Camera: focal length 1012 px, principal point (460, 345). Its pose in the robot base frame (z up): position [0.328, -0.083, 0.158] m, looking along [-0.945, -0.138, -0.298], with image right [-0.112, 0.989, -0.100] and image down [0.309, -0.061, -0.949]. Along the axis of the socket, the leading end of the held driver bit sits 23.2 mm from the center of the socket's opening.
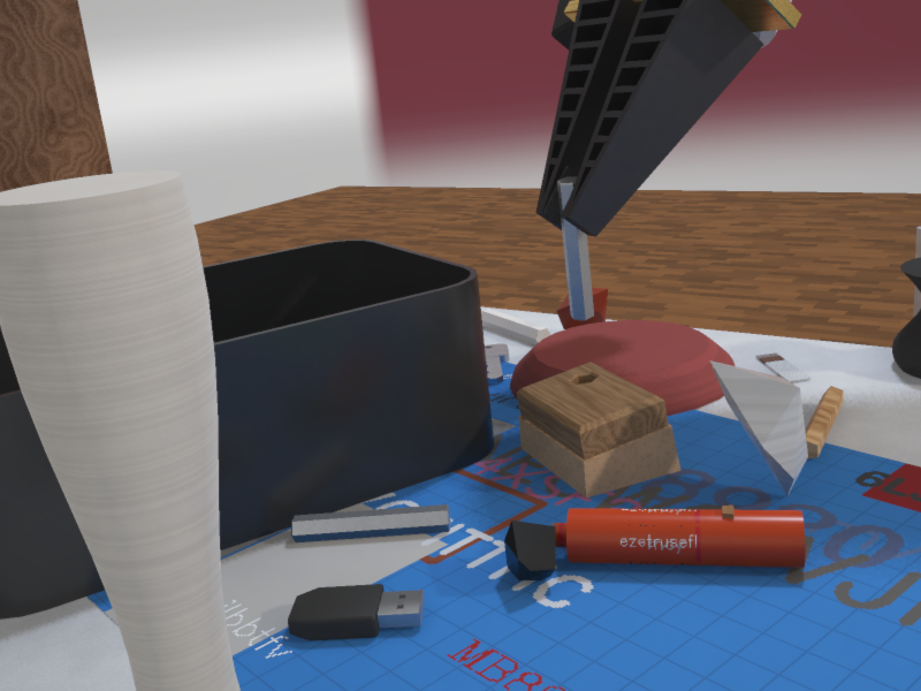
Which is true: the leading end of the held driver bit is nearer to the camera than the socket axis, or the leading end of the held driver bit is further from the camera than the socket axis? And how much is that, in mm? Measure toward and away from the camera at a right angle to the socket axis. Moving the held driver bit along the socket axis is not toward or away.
Further, 2.3 mm
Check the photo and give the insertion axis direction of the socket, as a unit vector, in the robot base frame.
[-0.06, 0.11, -0.99]
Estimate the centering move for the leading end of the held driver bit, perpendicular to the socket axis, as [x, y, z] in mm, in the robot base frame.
[2.5, -3.6, -0.6]
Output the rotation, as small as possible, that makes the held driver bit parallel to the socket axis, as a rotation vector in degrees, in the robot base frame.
[5, -5, -1]
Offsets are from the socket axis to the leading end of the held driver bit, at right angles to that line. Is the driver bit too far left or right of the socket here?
right
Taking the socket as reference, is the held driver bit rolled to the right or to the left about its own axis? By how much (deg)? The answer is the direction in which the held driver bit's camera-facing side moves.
Left, 15°
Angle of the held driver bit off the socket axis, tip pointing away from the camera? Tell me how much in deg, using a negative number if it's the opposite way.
5
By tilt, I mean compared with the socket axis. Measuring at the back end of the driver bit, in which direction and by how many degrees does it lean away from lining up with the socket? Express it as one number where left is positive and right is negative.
-5°
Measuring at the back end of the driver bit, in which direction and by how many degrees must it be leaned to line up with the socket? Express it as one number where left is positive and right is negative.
+5°
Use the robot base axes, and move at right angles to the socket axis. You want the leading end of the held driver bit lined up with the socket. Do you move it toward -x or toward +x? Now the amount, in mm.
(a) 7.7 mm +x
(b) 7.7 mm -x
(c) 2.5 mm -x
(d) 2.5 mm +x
d
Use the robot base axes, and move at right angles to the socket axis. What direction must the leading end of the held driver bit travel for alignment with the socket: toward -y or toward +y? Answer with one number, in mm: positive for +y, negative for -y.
-3.6
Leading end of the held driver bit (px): (582, 316)
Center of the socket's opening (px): (583, 377)
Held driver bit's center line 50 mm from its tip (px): (570, 186)
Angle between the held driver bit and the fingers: 45°
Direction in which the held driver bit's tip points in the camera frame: [0.14, 0.89, 0.43]
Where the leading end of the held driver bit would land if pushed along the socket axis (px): (593, 373)
